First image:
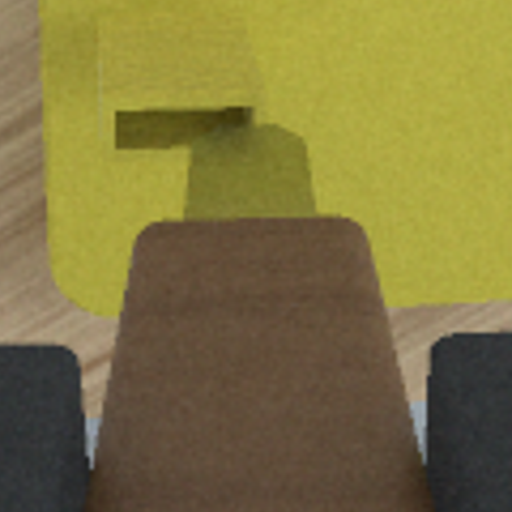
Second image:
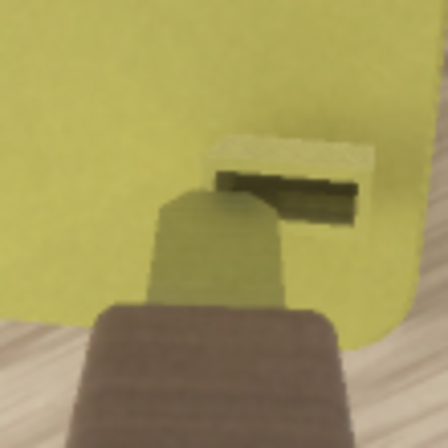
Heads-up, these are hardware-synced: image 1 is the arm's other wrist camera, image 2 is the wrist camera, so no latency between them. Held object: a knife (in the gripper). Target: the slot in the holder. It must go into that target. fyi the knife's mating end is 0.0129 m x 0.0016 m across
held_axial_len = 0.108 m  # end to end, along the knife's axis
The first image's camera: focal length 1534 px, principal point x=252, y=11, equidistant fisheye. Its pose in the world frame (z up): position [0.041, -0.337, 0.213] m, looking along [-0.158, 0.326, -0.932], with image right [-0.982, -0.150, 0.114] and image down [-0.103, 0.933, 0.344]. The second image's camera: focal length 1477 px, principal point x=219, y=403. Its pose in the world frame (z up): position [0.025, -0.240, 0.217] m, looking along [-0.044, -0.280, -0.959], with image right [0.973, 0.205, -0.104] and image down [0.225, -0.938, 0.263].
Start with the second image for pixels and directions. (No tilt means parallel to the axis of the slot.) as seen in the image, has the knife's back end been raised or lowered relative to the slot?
it's been lowered.
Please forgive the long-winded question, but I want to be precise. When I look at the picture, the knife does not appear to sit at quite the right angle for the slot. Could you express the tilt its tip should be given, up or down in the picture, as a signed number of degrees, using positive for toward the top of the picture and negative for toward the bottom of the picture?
-10°
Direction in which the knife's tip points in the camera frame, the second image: [0.01, -0.42, 0.91]
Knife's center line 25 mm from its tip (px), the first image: x=249, y=192
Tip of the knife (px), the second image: x=219, y=194
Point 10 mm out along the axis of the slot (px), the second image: x=278, y=210
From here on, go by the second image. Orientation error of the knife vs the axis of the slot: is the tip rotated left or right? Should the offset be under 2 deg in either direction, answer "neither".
Left
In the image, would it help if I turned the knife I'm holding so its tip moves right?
Yes
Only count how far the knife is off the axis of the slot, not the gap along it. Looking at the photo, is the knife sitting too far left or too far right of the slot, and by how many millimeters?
Too far left, 7 mm
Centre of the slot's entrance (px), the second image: x=284, y=198
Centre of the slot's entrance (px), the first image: x=184, y=128
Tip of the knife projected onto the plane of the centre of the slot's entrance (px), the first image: x=247, y=126
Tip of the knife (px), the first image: x=247, y=128
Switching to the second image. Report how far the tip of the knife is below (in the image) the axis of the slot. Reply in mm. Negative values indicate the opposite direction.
0
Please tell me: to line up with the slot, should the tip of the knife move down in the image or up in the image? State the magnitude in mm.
0 mm
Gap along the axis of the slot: 1 mm
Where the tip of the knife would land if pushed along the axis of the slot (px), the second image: x=219, y=193
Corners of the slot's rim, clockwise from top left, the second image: x=215, y=170, x=358, y=182, x=354, y=227, x=212, y=214
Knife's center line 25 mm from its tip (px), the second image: x=216, y=268
